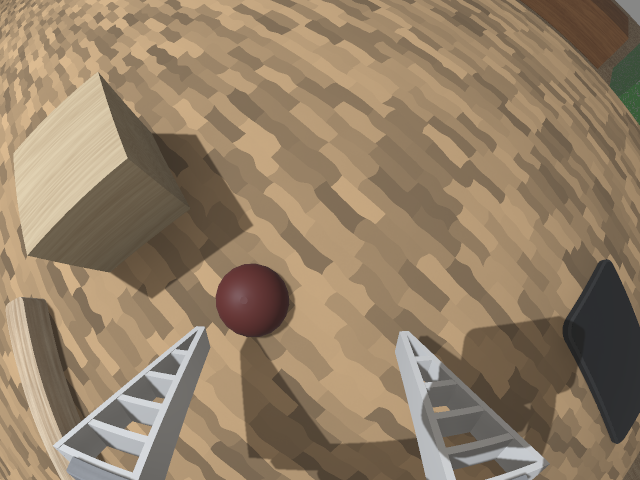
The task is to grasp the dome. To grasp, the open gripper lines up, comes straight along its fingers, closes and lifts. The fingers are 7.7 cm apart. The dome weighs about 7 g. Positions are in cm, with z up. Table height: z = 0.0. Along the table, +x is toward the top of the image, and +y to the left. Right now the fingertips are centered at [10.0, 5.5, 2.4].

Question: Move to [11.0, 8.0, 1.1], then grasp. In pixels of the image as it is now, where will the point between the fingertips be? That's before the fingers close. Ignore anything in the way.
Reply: [247, 316]

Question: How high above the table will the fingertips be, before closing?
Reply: 1.1 cm

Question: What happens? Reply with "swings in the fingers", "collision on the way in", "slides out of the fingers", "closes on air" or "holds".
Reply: slides out of the fingers
